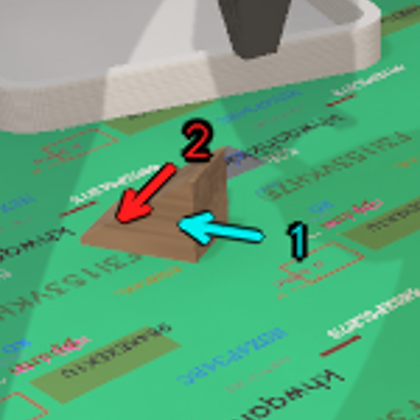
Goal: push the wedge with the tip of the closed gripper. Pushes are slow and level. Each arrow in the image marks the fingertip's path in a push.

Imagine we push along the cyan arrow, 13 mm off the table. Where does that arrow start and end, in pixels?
From (258, 236) to (185, 224)

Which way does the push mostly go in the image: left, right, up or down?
left

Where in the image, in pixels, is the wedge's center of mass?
(169, 210)

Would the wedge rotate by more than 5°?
Yes
